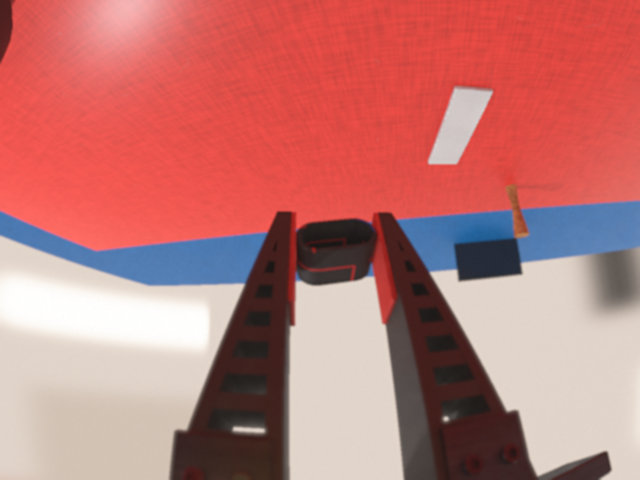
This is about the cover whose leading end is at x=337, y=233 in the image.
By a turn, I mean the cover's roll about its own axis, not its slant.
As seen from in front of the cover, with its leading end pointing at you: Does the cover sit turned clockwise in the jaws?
no
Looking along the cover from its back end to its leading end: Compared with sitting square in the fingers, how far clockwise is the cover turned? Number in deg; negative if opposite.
9
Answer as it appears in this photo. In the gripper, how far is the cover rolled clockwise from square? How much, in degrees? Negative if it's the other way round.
-9
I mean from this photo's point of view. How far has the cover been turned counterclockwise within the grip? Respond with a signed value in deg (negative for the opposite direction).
9
